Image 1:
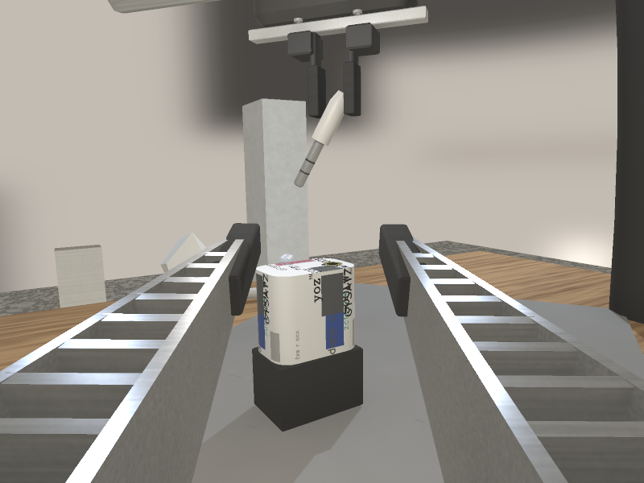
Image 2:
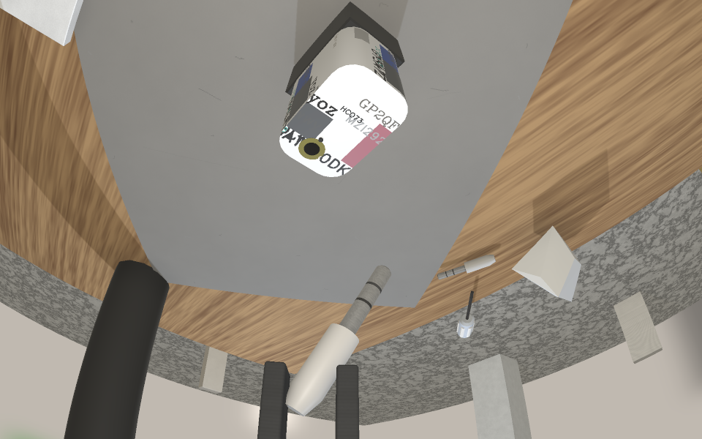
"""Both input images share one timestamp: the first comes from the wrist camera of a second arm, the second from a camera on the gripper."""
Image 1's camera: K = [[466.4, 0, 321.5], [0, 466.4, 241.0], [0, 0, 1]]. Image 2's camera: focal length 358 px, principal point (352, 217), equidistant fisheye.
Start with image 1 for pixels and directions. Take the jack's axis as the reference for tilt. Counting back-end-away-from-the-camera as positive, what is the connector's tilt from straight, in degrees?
-10.7 degrees
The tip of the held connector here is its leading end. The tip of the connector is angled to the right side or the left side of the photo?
It is angled to the left side.
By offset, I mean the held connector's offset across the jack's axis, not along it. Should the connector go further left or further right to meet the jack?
right
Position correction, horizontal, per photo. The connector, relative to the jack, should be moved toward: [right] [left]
Right
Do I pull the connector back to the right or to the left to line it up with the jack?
right
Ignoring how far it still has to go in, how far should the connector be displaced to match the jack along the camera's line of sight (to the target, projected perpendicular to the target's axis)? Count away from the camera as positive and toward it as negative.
-31.4 mm
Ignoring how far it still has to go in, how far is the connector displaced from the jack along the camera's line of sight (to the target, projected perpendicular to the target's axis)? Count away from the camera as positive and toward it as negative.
+31.4 mm
